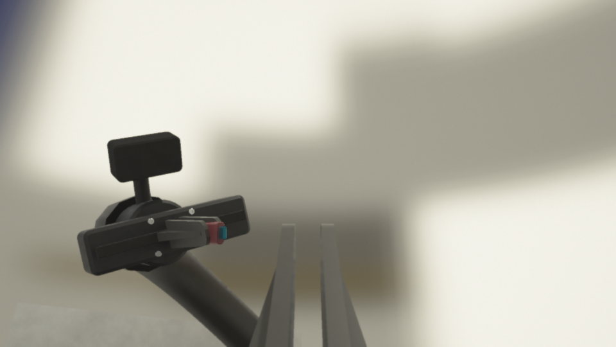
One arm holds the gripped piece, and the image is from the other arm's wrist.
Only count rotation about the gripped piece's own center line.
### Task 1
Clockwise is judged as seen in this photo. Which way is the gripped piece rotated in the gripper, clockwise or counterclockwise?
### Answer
clockwise
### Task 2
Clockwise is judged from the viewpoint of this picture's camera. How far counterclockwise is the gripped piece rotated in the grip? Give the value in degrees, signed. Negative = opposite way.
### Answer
-14.6
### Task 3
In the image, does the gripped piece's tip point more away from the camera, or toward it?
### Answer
toward
